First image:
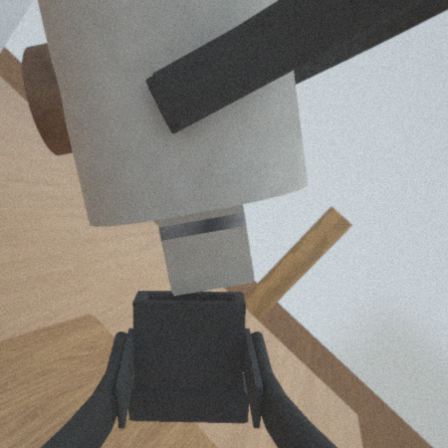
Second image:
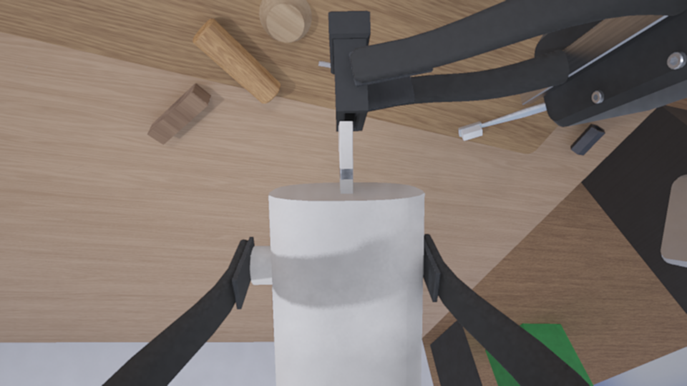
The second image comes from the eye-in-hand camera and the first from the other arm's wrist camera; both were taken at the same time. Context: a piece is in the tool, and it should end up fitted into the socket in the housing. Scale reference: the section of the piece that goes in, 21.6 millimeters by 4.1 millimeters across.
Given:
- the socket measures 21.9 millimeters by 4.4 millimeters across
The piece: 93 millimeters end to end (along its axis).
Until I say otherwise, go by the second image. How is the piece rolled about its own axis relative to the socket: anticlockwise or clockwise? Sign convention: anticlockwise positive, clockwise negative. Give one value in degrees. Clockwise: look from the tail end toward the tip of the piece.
-0.5

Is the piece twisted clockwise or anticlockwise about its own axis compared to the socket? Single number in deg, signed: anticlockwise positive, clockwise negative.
-0.5

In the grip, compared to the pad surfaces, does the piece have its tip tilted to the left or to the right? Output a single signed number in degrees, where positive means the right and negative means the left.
0.7

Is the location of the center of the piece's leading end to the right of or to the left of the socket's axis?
Left

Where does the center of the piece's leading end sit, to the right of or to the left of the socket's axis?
Left

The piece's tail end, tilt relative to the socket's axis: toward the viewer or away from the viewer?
Away

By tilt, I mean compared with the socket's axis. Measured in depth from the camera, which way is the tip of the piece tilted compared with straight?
Toward the camera

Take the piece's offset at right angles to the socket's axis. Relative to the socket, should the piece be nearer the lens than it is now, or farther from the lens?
Farther

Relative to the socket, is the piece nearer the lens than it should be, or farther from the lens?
Nearer
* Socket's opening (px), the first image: (189, 296)
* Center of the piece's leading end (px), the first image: (213, 287)
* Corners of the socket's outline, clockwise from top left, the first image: (148, 293), (232, 295), (232, 300), (146, 298)
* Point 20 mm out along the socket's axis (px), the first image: (190, 219)
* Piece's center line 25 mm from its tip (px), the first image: (196, 191)
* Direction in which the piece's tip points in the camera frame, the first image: [0.18, 0.96, 0.22]
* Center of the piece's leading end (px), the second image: (345, 123)
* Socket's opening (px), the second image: (350, 122)
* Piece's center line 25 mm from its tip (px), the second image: (345, 196)
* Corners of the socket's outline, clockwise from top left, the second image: (344, 113), (358, 113), (355, 129), (343, 129)
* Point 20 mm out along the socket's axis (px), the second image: (352, 177)
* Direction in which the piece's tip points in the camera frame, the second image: [-0.01, -0.99, -0.13]
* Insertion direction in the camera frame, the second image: [-0.03, -1.00, 0.06]
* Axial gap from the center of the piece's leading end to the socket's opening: 2.1 mm
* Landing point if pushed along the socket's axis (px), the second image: (344, 117)
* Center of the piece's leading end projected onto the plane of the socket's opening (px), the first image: (213, 294)

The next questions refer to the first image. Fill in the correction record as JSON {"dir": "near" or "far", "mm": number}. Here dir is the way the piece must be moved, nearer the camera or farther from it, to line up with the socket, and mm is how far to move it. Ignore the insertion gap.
{"dir": "near", "mm": 2.1}

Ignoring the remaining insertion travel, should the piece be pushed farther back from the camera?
No.
